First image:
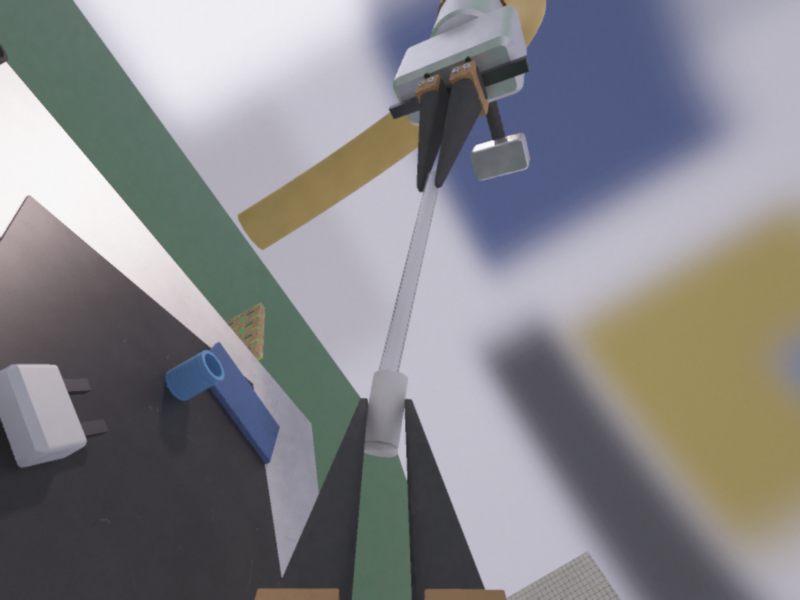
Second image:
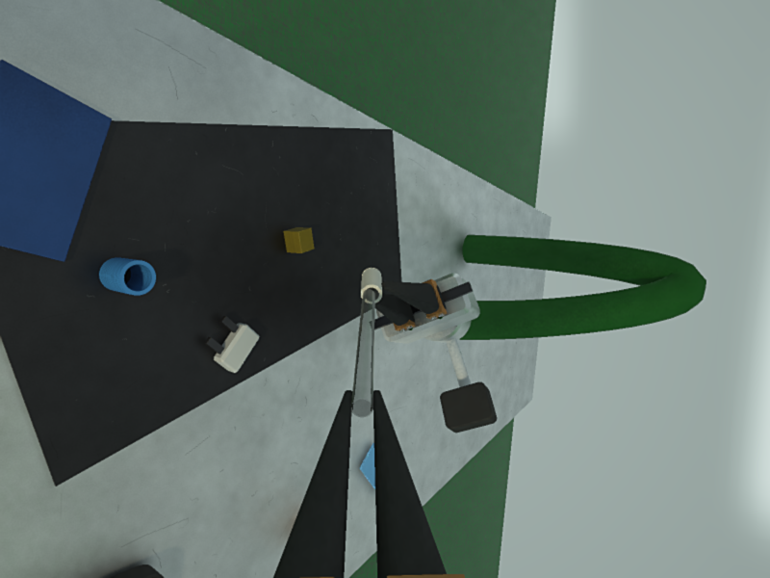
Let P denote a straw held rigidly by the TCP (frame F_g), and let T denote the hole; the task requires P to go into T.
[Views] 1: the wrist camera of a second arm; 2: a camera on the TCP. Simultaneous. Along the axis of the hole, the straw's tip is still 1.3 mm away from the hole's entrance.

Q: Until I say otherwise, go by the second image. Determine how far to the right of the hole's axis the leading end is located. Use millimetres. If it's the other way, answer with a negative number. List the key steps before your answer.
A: Leading end at (368, 295), hole at (371, 294)
Gap along the axis ≈ 1.3 mm
Pushed straight in, it lands at (368, 294)
Its miss has a component of 2.6 px to the left
Scale that way ≈ 1.33 px/mm
Offset = 2.6 / 1.33 = 2.0 mm
=> -2.0
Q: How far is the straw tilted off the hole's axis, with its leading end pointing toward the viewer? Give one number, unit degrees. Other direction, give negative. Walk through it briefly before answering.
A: Leading end at (368, 295)
50 mm back along its center line: (367, 320)
If it were straight, that would be at (368, 329)
The difference has a component of 9.1 px toward the viewer
At about 1.36 px/mm, that's 9.1 / 1.36 = 6.7 mm
Its back end leans asin(6.7 / 50) = 8° that way, so its leading end points away from the viewer
=> -8
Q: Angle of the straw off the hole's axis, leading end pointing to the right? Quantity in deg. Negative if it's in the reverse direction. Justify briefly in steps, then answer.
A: Leading end at (368, 295)
50 mm back along its center line: (367, 320)
If it were straight, that would be at (368, 329)
The difference has a component of 1.0 px to the left
At about 1.57 px/mm, that's 1.0 / 1.57 = 0.6 mm
Its back end leans asin(0.6 / 50) = 1° that way, so its leading end points to the right
=> 1
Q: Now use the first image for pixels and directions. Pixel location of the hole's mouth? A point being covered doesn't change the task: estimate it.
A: (391, 375)
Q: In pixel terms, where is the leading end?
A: (388, 373)
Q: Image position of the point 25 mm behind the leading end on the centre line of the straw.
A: (398, 328)
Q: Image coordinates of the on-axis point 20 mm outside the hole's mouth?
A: (397, 336)
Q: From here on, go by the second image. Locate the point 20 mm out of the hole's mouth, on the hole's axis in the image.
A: (371, 307)
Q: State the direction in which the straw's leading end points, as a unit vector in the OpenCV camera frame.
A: [-0.02, -0.31, 0.95]
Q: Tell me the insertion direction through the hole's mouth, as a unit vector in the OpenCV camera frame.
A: [-0.03, -0.43, 0.90]
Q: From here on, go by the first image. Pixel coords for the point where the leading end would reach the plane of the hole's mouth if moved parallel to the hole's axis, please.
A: (387, 376)
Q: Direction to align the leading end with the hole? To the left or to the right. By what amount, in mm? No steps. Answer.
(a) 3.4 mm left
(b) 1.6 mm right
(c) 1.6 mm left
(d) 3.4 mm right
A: b
